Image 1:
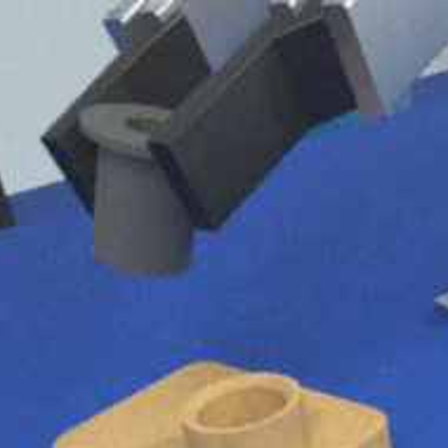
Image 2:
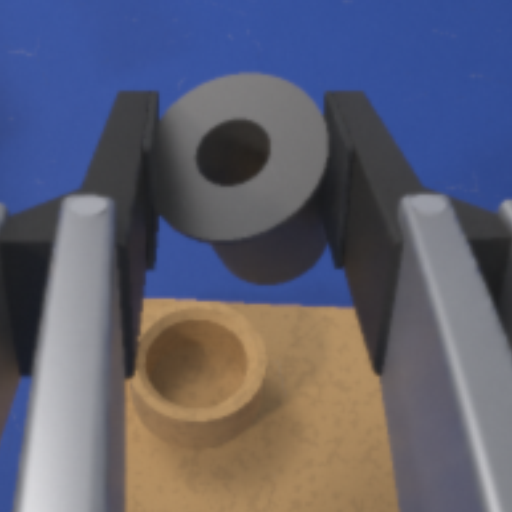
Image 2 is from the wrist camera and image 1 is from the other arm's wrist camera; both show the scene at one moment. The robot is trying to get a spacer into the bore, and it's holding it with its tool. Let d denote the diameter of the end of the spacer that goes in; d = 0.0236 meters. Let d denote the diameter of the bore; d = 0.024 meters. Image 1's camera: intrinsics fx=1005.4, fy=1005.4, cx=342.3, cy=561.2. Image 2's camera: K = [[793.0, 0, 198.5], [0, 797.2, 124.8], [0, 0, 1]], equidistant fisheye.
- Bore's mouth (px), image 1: x=240, y=401
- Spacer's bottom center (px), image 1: x=142, y=255
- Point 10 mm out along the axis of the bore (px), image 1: x=231, y=366
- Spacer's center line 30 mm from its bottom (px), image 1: x=153, y=127
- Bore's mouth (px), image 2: x=196, y=358
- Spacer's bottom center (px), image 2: x=272, y=229
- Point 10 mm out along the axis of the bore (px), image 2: x=196, y=336
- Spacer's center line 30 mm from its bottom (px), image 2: x=233, y=151
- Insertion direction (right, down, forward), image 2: [0.00, 0.72, 0.69]
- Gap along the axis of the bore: 39.9 mm
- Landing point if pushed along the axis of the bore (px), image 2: x=260, y=335
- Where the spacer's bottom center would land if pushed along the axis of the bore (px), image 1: x=183, y=402
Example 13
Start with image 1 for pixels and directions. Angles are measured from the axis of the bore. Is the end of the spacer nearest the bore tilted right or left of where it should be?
left
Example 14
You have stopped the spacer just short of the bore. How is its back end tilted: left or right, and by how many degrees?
Right, 20°
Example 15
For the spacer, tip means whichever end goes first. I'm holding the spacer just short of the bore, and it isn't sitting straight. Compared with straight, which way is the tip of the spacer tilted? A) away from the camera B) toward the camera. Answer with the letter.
A
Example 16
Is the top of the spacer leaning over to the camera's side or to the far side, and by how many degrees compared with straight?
To the camera's side, 6 degrees.
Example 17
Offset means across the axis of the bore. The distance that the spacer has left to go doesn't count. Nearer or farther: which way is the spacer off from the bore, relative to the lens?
Farther
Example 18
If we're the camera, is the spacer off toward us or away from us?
away from us
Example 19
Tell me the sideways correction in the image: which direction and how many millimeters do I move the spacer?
Right, 14.2 mm
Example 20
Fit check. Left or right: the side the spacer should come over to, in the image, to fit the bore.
Right
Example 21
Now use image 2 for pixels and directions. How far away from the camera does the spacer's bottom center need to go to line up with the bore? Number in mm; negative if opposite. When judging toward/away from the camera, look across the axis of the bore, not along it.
-7.3
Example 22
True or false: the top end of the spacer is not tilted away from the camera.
True
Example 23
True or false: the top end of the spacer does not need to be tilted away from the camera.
False
